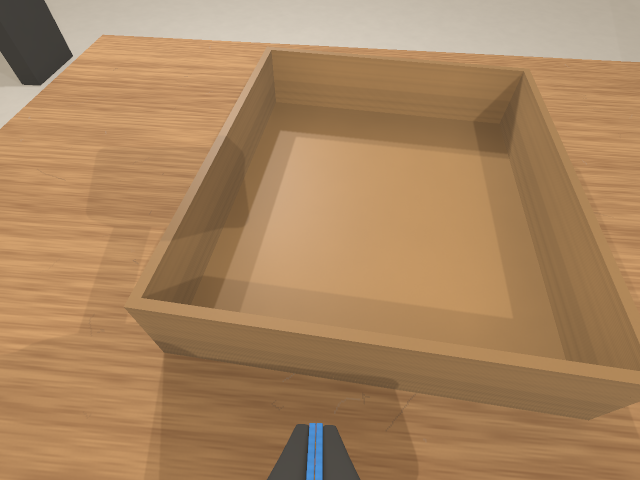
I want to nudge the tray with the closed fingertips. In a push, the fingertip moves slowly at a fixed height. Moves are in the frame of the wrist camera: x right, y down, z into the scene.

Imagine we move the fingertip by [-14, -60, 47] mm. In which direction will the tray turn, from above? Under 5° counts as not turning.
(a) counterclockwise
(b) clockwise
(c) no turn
b

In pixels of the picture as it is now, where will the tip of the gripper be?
[283, 238]

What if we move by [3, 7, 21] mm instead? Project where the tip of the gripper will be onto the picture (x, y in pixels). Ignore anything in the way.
[325, 433]

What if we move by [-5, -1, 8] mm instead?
[299, 431]
